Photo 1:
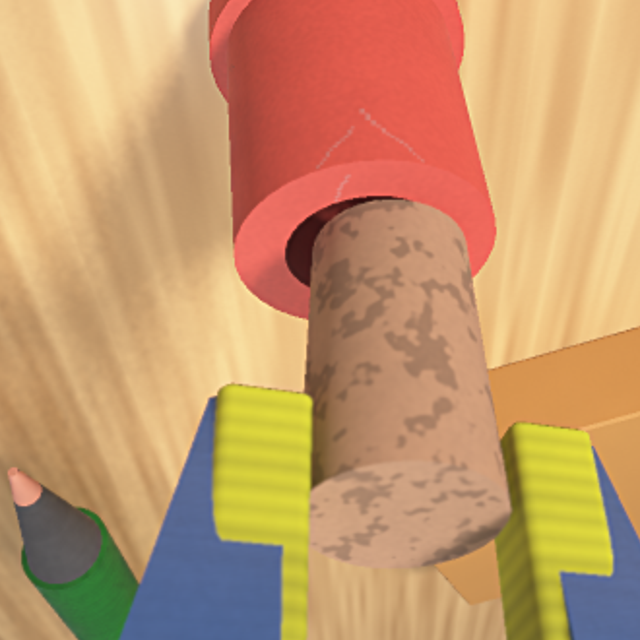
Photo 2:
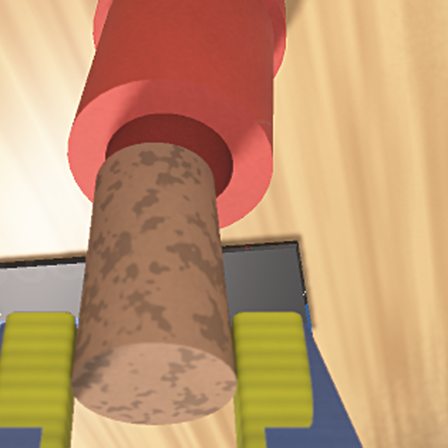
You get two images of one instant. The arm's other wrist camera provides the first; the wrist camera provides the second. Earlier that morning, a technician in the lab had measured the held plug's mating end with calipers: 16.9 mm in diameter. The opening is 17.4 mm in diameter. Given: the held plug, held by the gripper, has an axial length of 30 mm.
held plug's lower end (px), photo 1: (390, 254)
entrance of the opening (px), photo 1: (367, 249)
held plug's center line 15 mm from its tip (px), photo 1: (396, 373)
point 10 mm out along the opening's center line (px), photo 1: (378, 328)
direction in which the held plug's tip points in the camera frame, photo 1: [-0.06, -0.70, 0.72]
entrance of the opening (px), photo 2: (168, 164)
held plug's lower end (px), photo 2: (154, 185)
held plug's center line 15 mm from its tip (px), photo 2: (154, 276)
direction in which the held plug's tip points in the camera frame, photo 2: [0.00, -0.73, 0.69]
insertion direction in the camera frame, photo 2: [0.11, -0.68, 0.73]
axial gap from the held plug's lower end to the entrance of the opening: 2.1 mm
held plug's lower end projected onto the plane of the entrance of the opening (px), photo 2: (156, 175)
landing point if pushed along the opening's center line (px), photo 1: (387, 238)

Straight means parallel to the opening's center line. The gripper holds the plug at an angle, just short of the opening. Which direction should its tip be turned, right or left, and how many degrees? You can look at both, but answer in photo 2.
Right, 7 degrees

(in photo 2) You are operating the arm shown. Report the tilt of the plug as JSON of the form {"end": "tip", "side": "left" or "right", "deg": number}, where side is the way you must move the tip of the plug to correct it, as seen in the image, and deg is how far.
{"end": "tip", "side": "right", "deg": 7}

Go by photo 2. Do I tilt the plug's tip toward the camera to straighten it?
No.

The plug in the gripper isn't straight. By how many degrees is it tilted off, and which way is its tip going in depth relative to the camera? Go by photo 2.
3°, tip toward the camera

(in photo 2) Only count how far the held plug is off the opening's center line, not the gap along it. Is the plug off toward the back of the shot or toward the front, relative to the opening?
Toward the back

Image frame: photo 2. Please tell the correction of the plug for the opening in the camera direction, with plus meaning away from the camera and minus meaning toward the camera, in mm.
-2.2 mm
